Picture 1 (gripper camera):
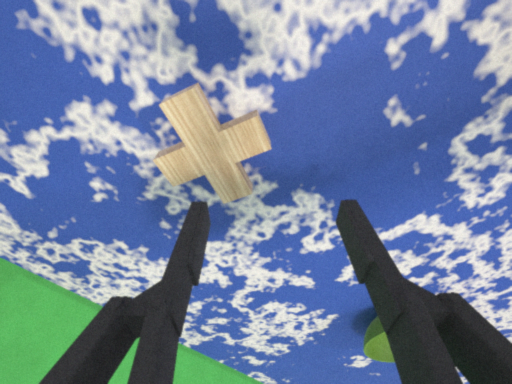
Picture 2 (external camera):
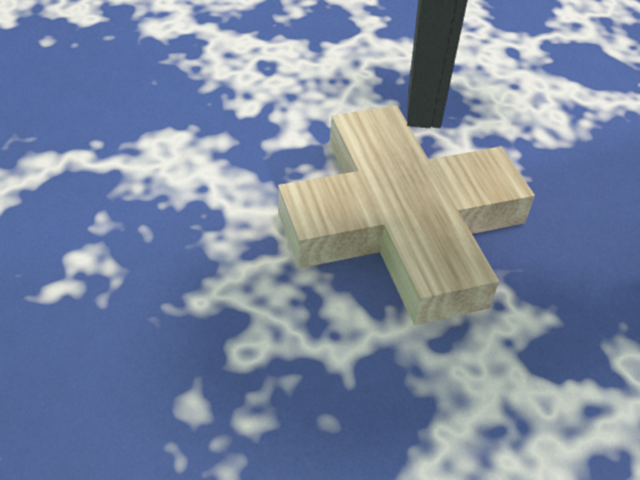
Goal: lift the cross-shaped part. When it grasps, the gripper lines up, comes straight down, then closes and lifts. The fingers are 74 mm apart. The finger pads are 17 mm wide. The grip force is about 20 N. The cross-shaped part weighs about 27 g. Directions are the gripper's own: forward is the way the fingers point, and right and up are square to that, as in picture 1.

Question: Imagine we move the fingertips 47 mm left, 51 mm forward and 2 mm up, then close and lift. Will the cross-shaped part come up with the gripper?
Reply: Yes

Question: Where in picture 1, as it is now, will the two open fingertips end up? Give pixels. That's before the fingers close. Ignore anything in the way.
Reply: (155, 165) and (255, 164)

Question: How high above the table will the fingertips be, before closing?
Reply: 6 mm

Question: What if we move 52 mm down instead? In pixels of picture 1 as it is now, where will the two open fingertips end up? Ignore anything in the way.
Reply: (218, 268) and (323, 267)

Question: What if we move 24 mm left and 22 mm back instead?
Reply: (155, 243) and (303, 241)

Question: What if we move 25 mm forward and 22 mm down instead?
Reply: (218, 213) and (322, 211)

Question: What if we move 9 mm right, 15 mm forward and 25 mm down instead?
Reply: (229, 225) and (337, 224)

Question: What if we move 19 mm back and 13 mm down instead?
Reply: (207, 253) and (342, 251)

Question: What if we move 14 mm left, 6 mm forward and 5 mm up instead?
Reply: (185, 199) and (312, 198)

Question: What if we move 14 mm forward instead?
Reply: (212, 198) and (331, 196)

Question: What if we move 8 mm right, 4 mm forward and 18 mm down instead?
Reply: (226, 229) and (343, 228)
